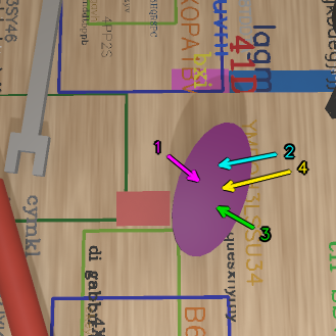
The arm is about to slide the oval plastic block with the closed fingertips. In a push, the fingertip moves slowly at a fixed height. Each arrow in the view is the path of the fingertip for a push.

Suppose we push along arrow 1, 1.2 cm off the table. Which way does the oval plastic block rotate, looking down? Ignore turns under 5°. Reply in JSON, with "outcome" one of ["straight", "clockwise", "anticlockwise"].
{"outcome": "straight"}
